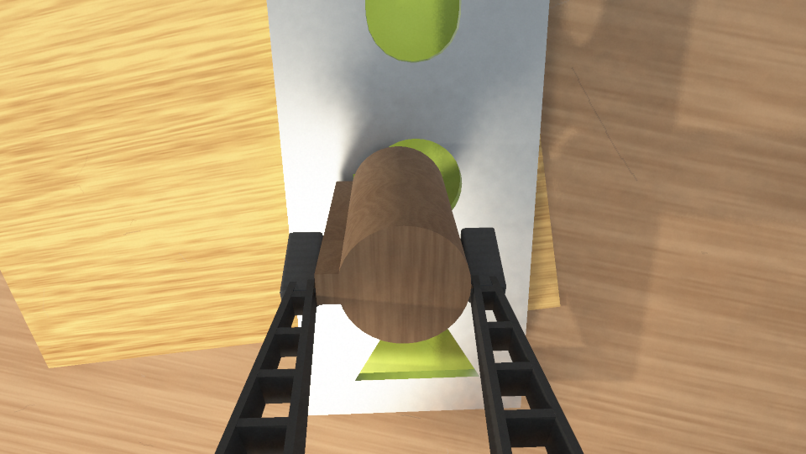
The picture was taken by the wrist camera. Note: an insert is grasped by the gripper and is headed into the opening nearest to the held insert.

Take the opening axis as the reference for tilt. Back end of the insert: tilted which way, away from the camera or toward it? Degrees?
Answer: Away from the camera, 2°
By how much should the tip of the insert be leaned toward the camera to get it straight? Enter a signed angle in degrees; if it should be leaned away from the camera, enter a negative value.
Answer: -2°
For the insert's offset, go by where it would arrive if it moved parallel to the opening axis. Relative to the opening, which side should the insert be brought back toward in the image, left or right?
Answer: Right
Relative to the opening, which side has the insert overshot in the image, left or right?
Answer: Left
